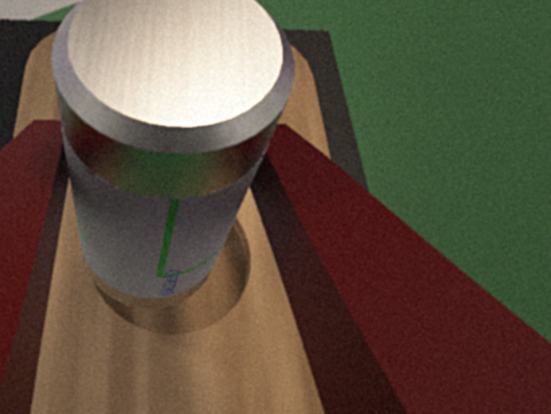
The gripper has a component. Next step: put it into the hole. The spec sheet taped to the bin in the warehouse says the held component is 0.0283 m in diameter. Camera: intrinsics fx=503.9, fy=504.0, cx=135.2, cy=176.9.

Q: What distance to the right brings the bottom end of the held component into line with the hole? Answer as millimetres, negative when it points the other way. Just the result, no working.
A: 4.8

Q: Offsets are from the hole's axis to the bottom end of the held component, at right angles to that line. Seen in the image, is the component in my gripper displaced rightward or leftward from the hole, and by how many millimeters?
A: Leftward, 4.8 mm

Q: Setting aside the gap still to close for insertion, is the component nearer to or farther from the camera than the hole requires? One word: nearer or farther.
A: nearer

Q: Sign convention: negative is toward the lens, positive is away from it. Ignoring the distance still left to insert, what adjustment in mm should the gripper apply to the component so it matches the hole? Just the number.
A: 3.3

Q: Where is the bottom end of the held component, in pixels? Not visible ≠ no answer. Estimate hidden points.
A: x=148, y=245

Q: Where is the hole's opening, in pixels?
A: x=169, y=251

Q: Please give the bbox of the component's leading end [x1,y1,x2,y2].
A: [91, 196, 204, 301]

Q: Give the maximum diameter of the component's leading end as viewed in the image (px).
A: 114

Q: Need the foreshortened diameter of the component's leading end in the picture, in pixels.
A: 105

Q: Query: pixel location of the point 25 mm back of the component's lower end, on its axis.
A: x=156, y=187

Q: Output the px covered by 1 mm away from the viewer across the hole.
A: 4.0

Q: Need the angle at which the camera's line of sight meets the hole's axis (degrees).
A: 23

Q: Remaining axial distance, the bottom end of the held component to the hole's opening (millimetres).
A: 8.8 mm

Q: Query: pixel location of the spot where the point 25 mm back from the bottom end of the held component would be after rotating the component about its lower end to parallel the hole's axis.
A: x=156, y=187

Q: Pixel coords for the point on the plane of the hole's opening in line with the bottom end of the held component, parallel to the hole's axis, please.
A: x=146, y=261

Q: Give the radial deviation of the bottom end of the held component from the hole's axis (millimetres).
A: 5.9
